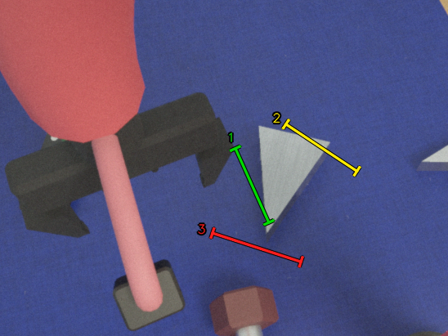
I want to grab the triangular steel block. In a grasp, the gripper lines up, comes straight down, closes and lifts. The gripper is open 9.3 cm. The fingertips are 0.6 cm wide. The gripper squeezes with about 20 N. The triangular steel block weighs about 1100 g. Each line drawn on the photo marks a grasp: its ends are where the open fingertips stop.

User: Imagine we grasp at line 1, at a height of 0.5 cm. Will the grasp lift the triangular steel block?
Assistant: No.
